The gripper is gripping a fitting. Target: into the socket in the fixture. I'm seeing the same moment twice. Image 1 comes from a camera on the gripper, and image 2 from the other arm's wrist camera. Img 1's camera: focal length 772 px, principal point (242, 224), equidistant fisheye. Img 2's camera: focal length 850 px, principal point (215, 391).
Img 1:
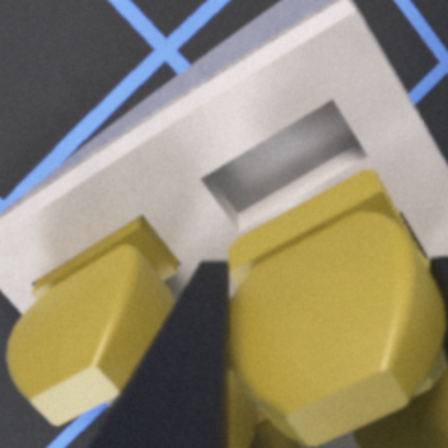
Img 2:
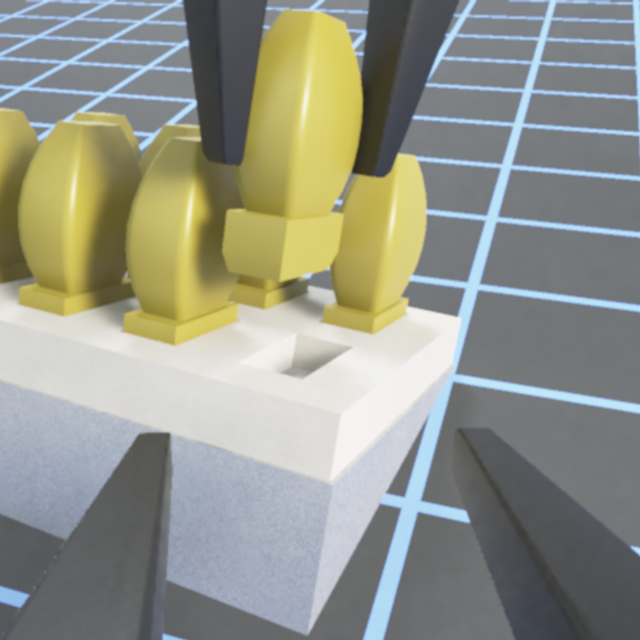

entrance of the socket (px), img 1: (284, 167)
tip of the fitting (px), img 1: (315, 226)
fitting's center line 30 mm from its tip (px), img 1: (339, 359)
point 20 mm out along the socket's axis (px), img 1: (294, 226)
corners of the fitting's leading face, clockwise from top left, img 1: (239, 235), (363, 169), (391, 217), (270, 279)
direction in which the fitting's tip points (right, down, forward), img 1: [0.00, -0.48, 0.88]
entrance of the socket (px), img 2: (299, 354)
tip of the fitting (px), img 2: (280, 270)
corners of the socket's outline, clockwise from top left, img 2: (237, 362), (296, 333), (354, 347), (302, 379)
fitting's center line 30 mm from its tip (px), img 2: (307, 74)
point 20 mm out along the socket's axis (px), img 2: (316, 234)
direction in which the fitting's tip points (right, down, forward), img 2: [-0.11, 0.95, 0.30]
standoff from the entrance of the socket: 13.5 mm
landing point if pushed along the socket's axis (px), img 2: (270, 349)
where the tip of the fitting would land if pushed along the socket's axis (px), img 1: (306, 186)
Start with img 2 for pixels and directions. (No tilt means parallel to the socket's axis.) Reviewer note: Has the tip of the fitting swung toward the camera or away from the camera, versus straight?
The tip has swung 1.8° toward the camera.
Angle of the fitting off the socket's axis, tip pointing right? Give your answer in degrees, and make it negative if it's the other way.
0.1
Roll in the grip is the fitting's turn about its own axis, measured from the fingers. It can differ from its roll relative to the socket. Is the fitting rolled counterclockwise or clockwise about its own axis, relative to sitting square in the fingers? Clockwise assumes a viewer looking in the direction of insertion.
counterclockwise
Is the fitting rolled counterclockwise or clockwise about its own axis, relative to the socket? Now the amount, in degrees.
clockwise, 1.2 degrees
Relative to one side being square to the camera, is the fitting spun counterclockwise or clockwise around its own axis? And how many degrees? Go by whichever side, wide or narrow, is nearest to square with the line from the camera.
clockwise, 23.5 degrees
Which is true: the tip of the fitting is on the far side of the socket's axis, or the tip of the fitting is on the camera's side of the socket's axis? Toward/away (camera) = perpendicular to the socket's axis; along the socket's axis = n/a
far side
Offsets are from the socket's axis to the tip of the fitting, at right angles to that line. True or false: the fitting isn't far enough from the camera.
False
